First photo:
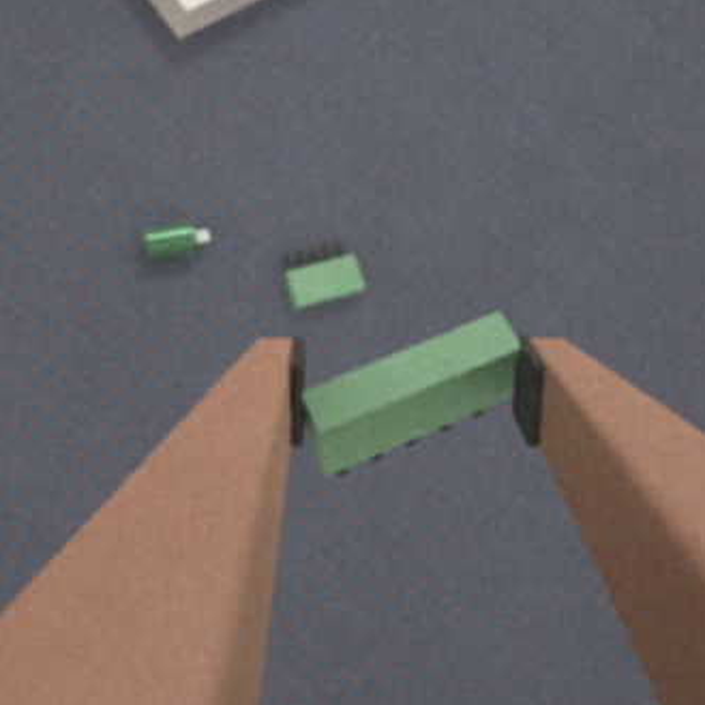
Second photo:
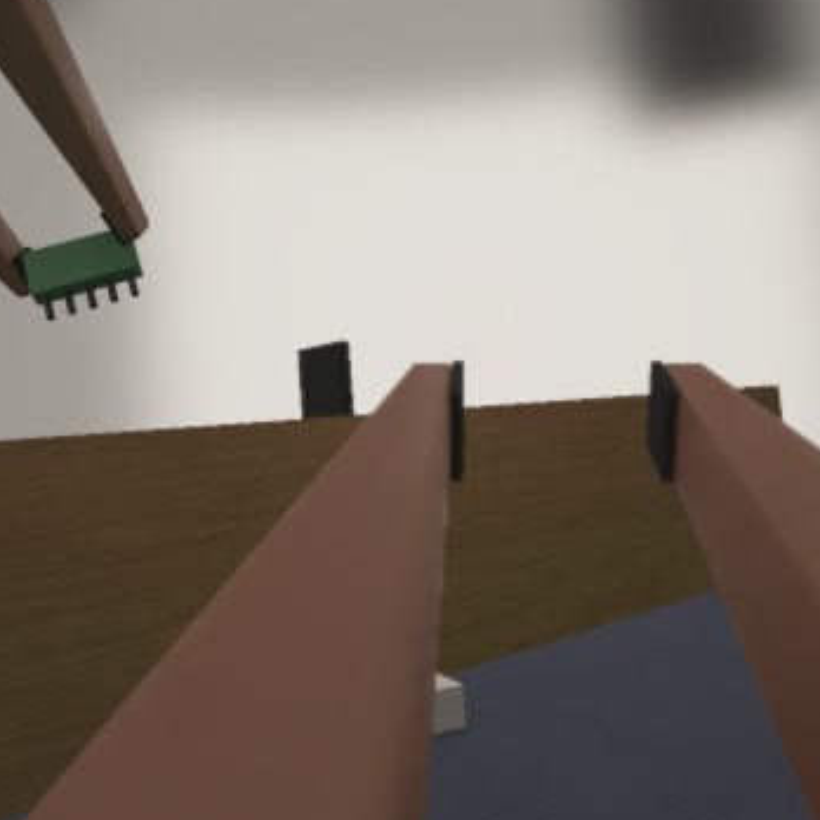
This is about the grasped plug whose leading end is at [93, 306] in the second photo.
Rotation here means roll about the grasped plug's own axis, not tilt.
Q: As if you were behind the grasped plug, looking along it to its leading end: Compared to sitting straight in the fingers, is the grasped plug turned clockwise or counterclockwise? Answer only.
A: Counterclockwise
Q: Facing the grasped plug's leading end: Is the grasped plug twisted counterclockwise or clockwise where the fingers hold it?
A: Clockwise
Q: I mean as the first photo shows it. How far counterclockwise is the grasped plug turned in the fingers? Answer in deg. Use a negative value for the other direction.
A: +23
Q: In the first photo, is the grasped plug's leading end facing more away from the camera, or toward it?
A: Away
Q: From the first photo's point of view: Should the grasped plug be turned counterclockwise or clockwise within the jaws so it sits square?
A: Clockwise
